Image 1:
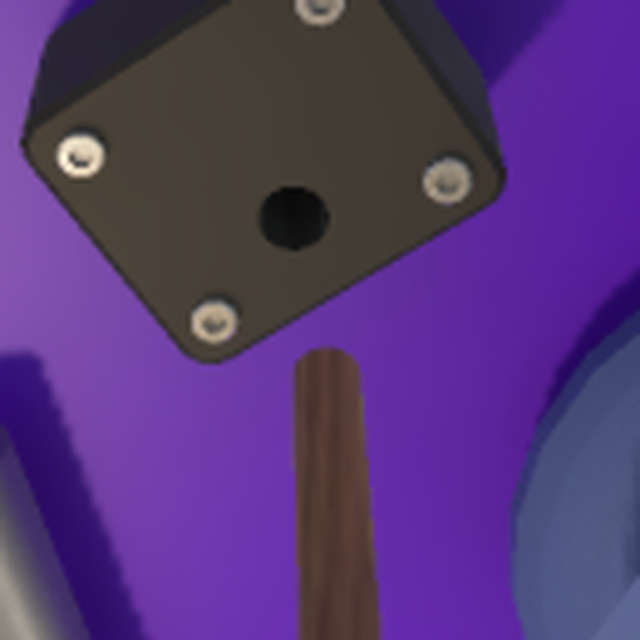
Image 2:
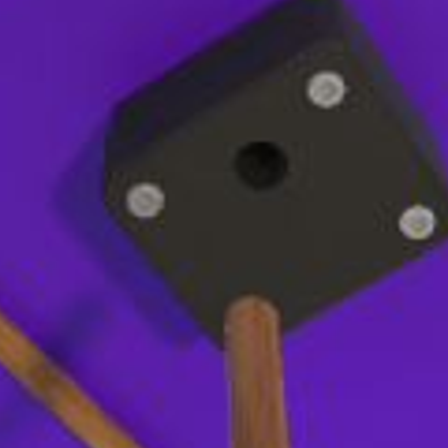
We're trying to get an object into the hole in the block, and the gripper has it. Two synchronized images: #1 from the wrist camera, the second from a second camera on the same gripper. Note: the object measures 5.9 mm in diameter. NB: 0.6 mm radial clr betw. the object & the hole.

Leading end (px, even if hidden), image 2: (251,317)
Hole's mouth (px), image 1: (293,218)
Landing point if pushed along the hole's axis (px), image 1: (316,196)
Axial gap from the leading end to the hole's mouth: 36.5 mm
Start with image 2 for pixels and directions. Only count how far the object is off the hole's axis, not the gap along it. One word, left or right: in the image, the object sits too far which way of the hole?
left
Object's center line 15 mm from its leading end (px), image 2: (255,386)
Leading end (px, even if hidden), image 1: (326,373)
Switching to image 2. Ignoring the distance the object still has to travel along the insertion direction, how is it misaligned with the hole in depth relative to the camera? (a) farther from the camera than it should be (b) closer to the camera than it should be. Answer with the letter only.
a
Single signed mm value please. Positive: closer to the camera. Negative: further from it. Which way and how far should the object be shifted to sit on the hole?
2.3
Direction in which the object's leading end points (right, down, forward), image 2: [-0.02, -0.64, 0.76]
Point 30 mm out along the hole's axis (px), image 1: (298,362)
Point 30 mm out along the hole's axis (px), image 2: (269,271)
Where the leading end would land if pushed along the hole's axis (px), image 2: (243,183)
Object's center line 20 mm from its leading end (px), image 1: (333,499)
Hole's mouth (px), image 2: (261,166)
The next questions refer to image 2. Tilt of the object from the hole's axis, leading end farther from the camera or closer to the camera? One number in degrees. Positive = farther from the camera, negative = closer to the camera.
0
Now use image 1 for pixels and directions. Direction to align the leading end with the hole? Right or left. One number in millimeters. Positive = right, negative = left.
-2.4
